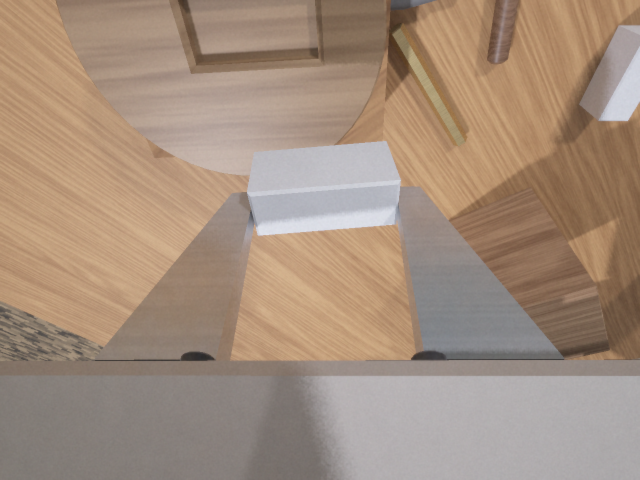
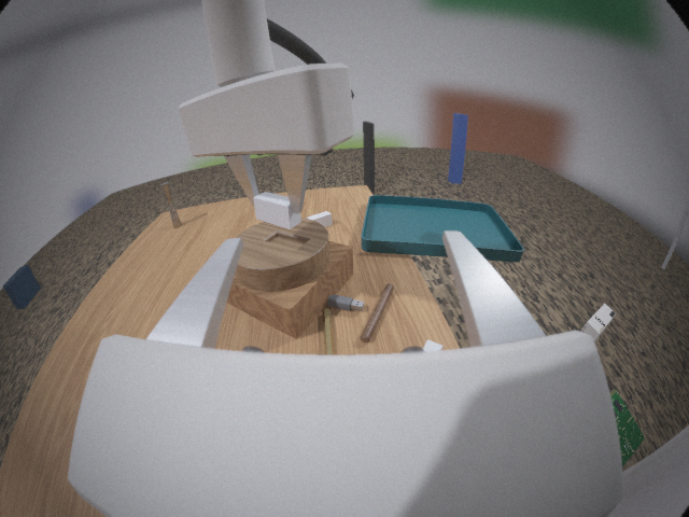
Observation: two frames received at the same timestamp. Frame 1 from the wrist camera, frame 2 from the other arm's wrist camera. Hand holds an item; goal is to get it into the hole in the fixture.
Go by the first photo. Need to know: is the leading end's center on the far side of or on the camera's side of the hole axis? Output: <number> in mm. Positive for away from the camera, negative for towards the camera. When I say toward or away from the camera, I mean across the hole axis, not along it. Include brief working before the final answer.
The first photo: leading end at x=321, y=166, hole at x=250, y=31
The second photo: leading end at x=278, y=221, hole at x=285, y=239
Let g be the gap along the axis, d the offset away from the first photo's camera, and s the offset to the right in the first photo
s ≈ 32.0 mm
In the first photo it looks 15.4 mm out along the axis: 0.31 g + 0.88 d - 0.36 s = 15.4
In the second photo it looks 16.2 mm out along the axis: 0.88 g - 0.18 d - 0.43 s = 16.2
Solving: g = 37.6 mm, d = 17.3 mm
=> +17.3
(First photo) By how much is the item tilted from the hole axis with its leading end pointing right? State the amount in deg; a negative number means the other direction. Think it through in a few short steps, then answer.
Leading end at x=321, y=166
20 mm back along its center line: x=325, y=208
If it were straight, that would be at x=319, y=208
The difference has a component of 5.5 px right
At about 3.78 px/mm, that's 5.5 / 3.78 = 1.5 mm
Its back end leans asin(1.5 / 20) = 4° that way, so its leading end points left
=> -4
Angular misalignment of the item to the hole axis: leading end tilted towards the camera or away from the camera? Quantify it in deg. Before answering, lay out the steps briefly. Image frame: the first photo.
Leading end at x=321, y=166
20 mm back along its center line: x=325, y=208
If it were straight, that would be at x=319, y=208
The difference has a component of 2.2 px towards the camera
At about 3.08 px/mm, that's 2.2 / 3.08 = 0.7 mm
Its back end leans asin(0.7 / 20) = 2° that way, so its leading end points away from the camera
=> 2° away
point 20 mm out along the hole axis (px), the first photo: x=237, y=50
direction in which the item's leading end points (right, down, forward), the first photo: [-0.05, -0.68, 0.73]
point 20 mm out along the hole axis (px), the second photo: x=282, y=221
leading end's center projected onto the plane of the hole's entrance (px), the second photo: x=284, y=258
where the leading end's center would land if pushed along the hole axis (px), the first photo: x=324, y=112
